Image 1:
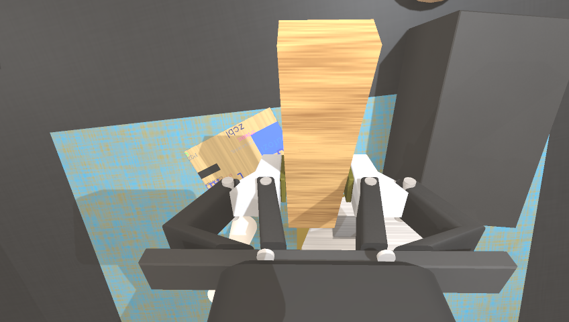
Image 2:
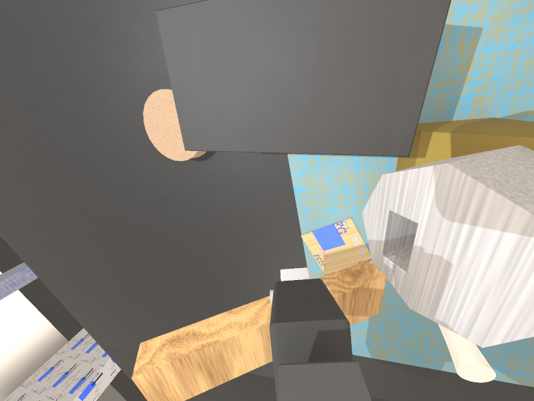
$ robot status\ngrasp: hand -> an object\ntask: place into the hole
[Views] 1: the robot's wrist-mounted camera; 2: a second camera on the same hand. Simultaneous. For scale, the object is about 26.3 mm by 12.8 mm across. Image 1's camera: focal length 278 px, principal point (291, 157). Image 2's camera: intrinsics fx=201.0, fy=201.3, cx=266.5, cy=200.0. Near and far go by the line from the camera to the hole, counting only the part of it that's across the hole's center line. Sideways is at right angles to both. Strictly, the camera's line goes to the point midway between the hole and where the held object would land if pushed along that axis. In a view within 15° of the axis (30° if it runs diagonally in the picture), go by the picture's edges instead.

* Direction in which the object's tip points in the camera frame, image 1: [0.02, 0.60, 0.80]
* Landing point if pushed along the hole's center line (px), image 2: (387, 280)
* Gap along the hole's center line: 9.6 mm
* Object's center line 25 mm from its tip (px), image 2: (334, 302)
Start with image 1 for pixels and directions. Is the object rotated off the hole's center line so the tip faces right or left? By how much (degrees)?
0 degrees
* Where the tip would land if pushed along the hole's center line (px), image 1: (310, 224)
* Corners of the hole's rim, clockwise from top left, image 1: (331, 215), (376, 215), (380, 238), (333, 238)
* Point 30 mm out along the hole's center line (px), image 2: (346, 259)
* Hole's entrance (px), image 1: (355, 226)
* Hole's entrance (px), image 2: (397, 241)
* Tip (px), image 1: (311, 217)
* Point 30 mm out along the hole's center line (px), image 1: (364, 203)
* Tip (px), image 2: (373, 286)
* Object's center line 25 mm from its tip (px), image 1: (313, 196)
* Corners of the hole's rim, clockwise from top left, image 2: (388, 210), (417, 224), (406, 273), (381, 255)
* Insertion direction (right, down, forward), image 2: [0.94, -0.23, 0.24]
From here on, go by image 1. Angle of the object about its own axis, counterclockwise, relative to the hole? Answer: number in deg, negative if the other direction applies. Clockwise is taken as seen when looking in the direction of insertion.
0
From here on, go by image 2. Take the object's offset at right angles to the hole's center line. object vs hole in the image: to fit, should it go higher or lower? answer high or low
high
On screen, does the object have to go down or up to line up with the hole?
Up
